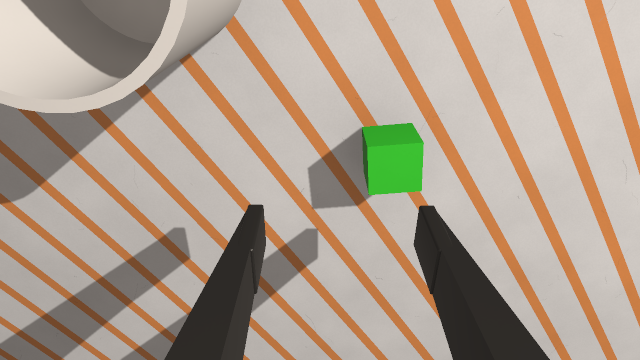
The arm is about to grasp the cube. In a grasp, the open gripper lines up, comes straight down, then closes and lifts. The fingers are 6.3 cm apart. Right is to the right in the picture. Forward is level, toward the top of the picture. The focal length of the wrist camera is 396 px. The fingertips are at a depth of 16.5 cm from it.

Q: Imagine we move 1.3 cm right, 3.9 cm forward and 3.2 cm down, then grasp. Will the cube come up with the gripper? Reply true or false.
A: false
